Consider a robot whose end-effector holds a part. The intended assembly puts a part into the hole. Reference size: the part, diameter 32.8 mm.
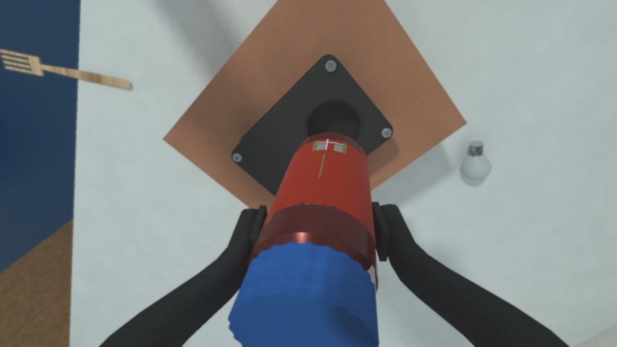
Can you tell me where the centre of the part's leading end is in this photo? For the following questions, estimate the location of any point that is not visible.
(329,165)
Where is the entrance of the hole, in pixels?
(333,130)
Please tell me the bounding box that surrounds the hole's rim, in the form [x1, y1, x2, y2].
[306, 102, 361, 154]
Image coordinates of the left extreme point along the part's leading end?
(298,168)
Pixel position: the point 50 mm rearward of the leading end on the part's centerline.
(315,255)
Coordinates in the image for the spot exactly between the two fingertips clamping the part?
(319,216)
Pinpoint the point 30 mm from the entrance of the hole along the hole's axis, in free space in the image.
(337,147)
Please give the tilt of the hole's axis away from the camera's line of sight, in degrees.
19°
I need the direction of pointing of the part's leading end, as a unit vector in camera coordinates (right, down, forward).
[0.15, -0.52, 0.84]
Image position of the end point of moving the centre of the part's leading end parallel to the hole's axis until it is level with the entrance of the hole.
(325,122)
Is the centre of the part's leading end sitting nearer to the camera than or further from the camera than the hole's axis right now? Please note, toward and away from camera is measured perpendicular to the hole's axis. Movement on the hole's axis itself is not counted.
nearer
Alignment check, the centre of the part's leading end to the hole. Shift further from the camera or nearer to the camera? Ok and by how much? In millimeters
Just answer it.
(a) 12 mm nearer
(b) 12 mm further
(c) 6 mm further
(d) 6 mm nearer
c
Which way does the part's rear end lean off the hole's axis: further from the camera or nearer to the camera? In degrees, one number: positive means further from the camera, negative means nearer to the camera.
2
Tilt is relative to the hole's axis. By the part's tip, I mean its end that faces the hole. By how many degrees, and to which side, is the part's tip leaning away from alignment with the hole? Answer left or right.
8 degrees, right
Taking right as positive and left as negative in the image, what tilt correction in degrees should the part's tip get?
-8°
